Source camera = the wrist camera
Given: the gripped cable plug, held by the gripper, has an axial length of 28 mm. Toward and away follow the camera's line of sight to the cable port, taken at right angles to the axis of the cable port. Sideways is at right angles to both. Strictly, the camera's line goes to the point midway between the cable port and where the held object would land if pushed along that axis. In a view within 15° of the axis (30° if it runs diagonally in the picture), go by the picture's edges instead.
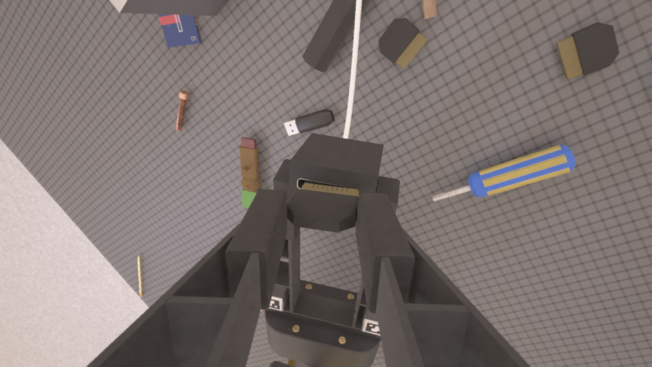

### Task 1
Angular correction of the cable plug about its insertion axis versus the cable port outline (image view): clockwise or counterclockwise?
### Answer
clockwise
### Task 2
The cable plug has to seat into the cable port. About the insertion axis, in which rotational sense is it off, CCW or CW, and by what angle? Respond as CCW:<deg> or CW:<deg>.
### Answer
CCW:4
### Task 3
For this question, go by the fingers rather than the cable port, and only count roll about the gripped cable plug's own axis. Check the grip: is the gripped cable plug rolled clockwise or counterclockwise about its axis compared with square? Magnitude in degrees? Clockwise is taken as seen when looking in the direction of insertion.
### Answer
counterclockwise, 1°
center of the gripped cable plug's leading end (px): (330, 190)
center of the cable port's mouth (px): (325, 188)
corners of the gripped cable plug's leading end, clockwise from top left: (303, 182), (359, 189), (358, 197), (303, 190)
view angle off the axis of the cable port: 30°
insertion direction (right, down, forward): [0.21, -0.45, 0.87]
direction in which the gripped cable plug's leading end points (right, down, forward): [0.21, -0.45, 0.87]
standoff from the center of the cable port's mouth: 1 mm
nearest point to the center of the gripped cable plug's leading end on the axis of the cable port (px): (325, 189)
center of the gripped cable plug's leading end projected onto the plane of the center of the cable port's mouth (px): (331, 189)
